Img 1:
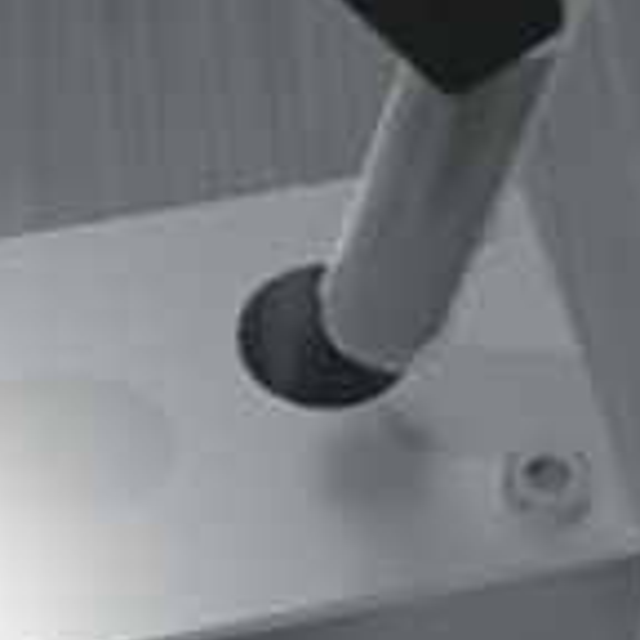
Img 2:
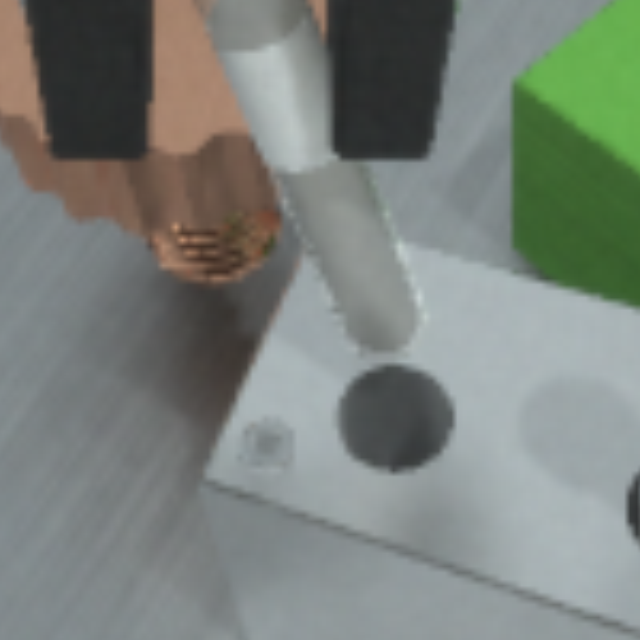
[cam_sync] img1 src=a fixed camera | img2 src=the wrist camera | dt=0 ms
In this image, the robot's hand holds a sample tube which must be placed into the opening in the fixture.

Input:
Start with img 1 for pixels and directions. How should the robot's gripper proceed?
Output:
Tilt the sample tube's top 12 deg left, pivoting on its tip. Move the sample tube 3.5 mm left and 4.3 mm away from the camera. Then guide it straight in.
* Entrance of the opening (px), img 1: [326, 335]
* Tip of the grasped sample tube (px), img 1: [382, 319]
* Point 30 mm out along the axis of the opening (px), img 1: [337, 23]
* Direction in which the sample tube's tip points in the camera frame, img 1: [-0.27, 0.64, 0.72]
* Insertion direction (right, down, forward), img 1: [-0.07, 0.64, 0.77]
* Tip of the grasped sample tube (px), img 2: [386, 329]
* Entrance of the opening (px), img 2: [394, 417]
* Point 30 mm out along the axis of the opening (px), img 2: [375, 253]
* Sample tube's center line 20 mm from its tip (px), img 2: [334, 201]
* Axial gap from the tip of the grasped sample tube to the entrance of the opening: 7.6 mm
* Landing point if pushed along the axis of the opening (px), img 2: [391, 367]
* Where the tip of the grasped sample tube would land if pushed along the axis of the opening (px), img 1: [378, 391]
